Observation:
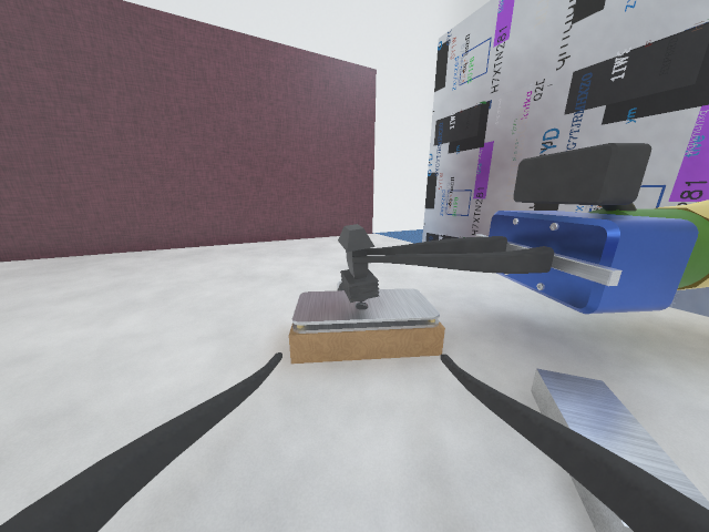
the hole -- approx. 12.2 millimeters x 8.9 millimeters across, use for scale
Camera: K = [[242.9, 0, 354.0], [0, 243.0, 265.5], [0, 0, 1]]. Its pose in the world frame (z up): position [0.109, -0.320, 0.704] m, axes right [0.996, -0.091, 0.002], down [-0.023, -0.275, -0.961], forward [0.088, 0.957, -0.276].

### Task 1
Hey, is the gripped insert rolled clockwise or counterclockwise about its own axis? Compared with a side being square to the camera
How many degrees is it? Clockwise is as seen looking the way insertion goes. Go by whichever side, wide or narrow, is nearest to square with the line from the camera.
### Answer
Hard to tell from this view: somewhere between 7.0 degrees clockwise and 25.0 degrees counterclockwise. A closer look or another angle would help.
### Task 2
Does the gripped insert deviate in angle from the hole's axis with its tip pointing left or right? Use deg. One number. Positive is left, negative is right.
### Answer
-5.3
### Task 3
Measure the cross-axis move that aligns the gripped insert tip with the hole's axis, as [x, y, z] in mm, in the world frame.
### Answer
[0.7, -1.5, 0.0]
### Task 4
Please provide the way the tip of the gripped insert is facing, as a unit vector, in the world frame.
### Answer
[0.11, 0.10, -0.99]
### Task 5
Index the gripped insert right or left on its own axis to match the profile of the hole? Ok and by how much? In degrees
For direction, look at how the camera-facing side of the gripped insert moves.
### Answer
Unclear from this view: somewhere between 32.0 degrees left and 0.0 degrees. A closer look or another angle would help.
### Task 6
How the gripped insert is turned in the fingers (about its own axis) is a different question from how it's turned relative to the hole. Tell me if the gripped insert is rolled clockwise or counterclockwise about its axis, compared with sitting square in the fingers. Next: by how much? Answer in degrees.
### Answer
Can't tell exactly from this view: somewhere between 14.0 degrees clockwise and 19.0 degrees counterclockwise. A closer look or another angle would help.
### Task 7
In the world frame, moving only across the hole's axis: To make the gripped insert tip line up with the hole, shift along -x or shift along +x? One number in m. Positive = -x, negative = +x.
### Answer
-0.001
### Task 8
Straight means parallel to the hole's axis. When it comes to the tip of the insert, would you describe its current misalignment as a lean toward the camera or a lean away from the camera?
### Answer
Away
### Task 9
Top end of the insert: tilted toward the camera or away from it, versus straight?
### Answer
Toward
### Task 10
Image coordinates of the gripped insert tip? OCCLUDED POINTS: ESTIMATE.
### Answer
(360, 298)
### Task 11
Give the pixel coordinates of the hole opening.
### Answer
(361, 305)
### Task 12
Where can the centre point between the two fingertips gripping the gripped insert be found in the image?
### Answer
(350, 255)
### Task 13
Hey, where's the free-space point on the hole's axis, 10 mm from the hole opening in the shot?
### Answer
(361, 293)
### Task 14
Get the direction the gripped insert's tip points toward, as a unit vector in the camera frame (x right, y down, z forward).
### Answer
[0.09, 0.92, 0.38]
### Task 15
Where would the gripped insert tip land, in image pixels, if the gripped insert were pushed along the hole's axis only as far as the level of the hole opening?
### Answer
(360, 305)
